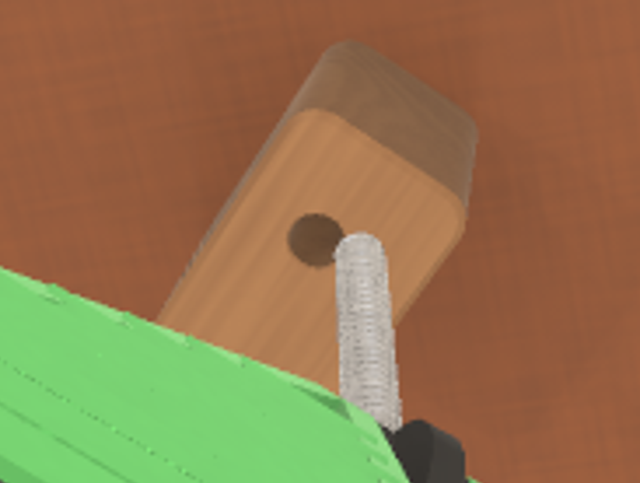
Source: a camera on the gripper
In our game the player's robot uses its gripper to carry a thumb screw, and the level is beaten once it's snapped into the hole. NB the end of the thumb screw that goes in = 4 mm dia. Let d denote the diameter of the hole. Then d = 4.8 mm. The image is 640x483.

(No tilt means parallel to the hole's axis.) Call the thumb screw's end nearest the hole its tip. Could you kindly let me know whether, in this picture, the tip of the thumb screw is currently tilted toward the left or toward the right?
The tip is tilted toward the left.
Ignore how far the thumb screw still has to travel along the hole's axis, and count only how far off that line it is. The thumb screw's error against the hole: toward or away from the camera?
Toward
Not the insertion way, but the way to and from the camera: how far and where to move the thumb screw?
3.9 mm farther from the camera
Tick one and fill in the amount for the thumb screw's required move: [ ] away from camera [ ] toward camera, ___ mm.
Away from camera, 3.9 mm
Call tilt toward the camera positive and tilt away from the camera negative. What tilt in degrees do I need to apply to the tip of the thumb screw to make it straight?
-2°
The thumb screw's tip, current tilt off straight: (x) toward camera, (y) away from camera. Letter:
x
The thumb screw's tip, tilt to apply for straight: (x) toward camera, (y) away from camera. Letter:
y
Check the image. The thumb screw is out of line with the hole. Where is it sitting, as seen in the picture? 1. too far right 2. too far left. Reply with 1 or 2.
1
